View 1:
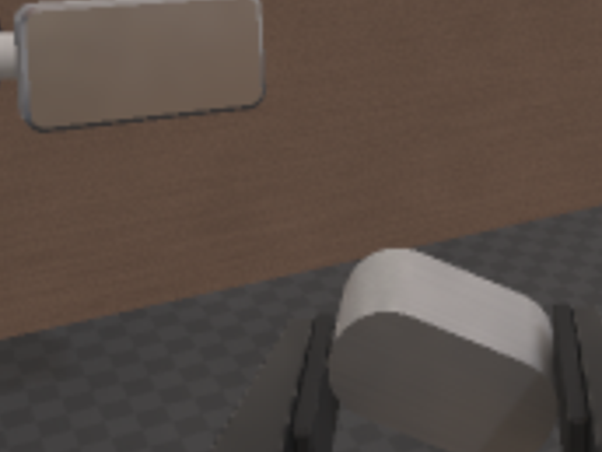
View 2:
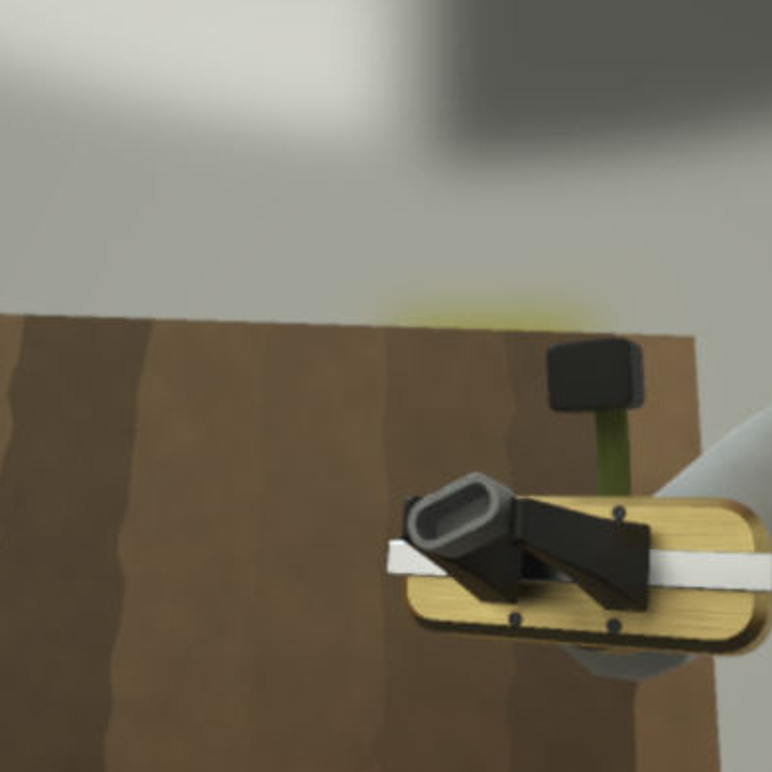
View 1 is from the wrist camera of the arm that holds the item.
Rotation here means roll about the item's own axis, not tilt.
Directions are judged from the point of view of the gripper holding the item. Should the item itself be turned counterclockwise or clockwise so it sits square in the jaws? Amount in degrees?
counterclockwise, 26°
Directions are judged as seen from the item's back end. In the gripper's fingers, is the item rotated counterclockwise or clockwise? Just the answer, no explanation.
clockwise
